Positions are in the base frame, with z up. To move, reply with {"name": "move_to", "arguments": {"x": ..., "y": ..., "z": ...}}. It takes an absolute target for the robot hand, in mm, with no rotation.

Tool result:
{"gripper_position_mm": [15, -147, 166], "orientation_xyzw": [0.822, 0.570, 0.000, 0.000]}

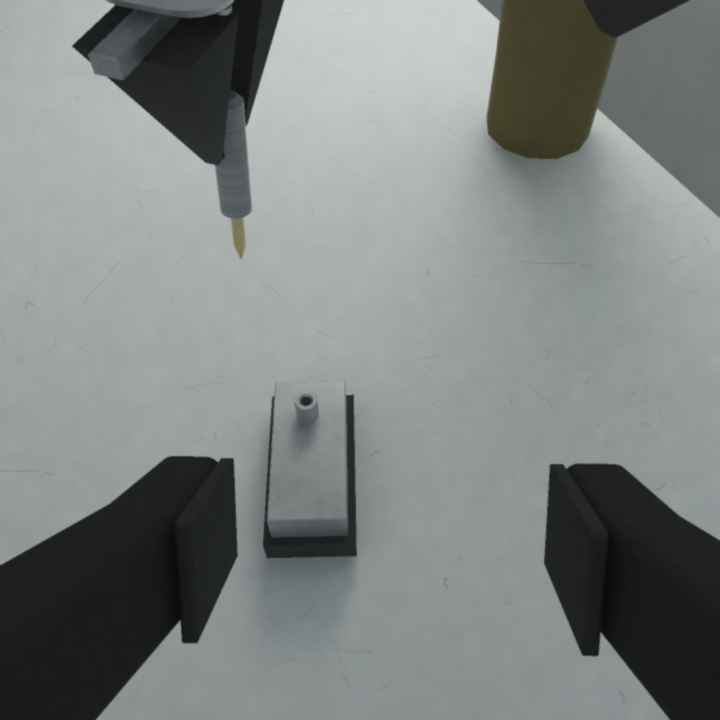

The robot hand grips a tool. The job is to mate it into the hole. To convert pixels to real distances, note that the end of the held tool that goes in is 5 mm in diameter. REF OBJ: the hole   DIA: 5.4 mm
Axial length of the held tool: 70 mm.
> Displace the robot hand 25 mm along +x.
{"name": "move_to", "arguments": {"x": 40, "y": -147, "z": 166}}
